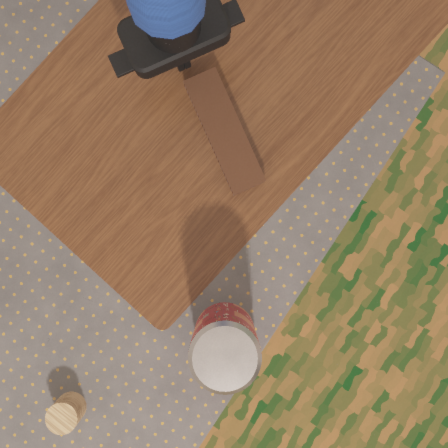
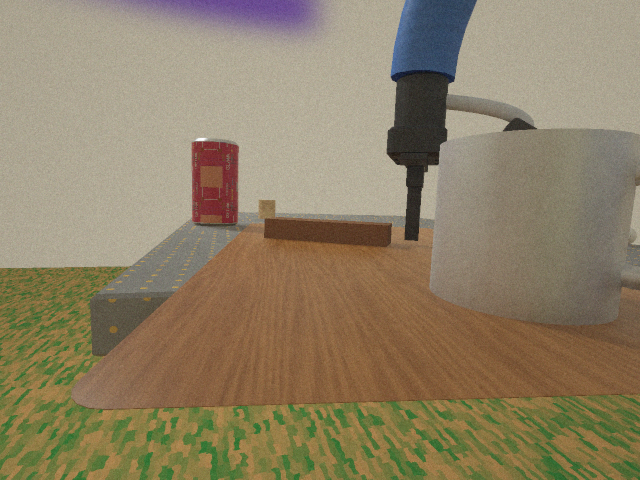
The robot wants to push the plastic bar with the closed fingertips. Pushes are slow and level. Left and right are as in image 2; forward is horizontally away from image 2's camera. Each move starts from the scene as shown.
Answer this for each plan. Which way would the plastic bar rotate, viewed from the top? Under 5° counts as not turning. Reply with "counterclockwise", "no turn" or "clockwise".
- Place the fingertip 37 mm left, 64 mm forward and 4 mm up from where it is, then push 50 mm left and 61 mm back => clockwise
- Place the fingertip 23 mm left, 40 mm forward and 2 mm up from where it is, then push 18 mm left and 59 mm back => clockwise
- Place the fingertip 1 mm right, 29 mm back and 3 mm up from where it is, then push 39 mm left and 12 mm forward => no turn
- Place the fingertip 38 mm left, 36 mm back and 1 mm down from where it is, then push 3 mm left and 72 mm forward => counterclockwise
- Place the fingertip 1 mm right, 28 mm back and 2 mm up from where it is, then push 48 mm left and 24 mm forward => no turn
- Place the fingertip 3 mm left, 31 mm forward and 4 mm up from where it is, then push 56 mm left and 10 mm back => clockwise
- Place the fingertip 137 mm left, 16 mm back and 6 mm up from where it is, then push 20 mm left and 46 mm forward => clockwise
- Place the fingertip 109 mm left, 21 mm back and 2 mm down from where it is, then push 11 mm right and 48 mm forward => clockwise
